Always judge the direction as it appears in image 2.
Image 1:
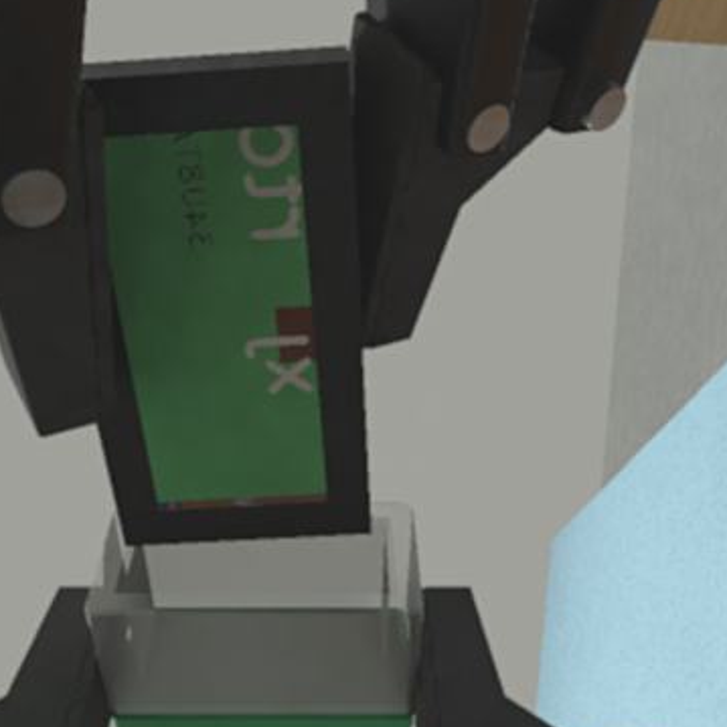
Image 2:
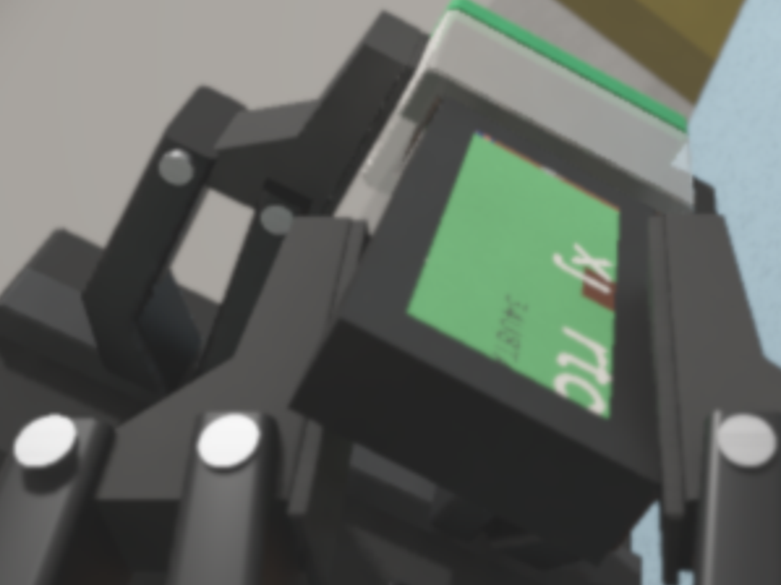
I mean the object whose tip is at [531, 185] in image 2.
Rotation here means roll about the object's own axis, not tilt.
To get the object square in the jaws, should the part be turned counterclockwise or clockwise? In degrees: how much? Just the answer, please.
Counterclockwise, 31°
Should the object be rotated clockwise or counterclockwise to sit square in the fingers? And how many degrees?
Counterclockwise, 31°
